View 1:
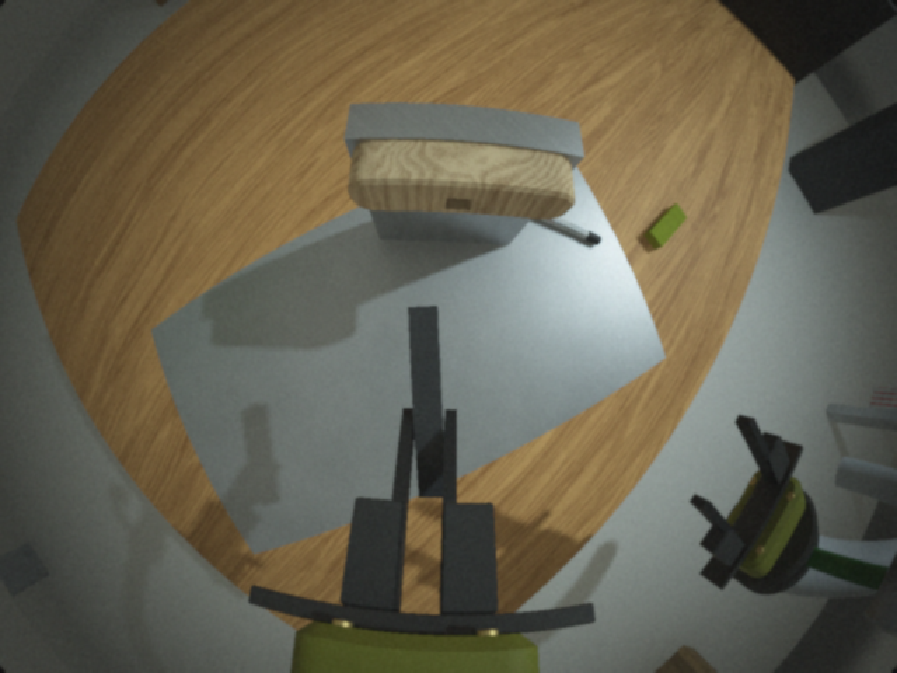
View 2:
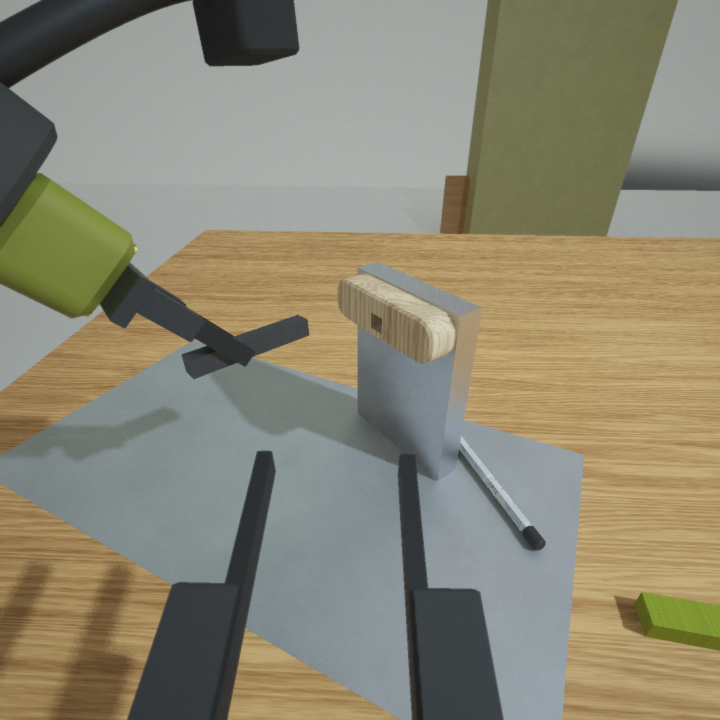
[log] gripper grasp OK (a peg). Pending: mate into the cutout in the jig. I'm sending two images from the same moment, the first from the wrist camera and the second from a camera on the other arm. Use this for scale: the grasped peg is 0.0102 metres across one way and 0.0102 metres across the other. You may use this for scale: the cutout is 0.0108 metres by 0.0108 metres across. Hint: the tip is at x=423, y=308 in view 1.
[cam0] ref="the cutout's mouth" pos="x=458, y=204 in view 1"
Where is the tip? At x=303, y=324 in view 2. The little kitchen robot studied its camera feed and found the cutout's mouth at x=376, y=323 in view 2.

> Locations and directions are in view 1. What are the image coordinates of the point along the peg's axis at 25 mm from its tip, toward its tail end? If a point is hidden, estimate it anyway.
x=426, y=377

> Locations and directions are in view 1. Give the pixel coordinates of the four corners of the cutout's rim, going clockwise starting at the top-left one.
x=446, y=198, x=473, y=199, x=470, y=210, x=444, y=208

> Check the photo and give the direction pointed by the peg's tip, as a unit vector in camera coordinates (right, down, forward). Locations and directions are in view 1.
[-0.05, -1.00, 0.03]

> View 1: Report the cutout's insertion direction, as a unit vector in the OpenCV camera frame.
[0.02, -1.00, 0.04]

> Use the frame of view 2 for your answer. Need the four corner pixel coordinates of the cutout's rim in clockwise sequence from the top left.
x=371, y=312, x=381, y=318, x=381, y=334, x=370, y=327

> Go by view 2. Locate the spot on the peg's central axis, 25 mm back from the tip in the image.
x=266, y=338

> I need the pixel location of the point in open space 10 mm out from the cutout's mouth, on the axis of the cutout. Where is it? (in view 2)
x=363, y=327

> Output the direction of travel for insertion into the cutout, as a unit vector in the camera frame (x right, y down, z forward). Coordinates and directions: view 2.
[0.80, -0.32, 0.51]

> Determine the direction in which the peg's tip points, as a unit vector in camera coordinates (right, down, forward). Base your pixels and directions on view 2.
[0.76, -0.34, 0.55]

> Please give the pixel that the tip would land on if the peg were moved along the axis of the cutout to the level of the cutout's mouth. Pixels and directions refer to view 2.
x=363, y=305

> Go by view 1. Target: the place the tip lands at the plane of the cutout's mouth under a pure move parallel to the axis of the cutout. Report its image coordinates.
x=427, y=195

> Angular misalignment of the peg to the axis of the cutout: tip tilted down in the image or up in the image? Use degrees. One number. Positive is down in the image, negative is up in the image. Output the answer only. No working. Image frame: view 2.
-2.0

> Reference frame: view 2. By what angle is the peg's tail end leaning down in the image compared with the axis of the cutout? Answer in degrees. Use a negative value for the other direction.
2.0

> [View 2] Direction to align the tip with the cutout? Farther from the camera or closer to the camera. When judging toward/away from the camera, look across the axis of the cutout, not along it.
Closer

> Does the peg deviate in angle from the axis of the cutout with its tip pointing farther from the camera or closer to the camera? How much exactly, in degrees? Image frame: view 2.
3.2 degrees farther

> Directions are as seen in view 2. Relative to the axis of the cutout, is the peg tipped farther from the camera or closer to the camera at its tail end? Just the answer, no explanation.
Closer

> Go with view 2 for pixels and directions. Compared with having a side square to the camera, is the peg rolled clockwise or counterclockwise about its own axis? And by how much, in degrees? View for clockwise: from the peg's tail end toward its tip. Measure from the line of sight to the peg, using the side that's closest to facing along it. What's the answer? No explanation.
26.7 degrees clockwise

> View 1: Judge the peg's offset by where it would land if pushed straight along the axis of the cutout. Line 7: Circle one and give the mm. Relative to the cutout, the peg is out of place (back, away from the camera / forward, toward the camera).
Forward, toward the camera, 7.8 mm

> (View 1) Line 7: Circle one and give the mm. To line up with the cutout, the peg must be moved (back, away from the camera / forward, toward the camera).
Back, away from the camera, 7.8 mm

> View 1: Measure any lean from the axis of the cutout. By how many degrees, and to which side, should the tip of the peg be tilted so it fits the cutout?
3.8° to the right

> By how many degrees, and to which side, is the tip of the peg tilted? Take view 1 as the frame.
3.8° to the left
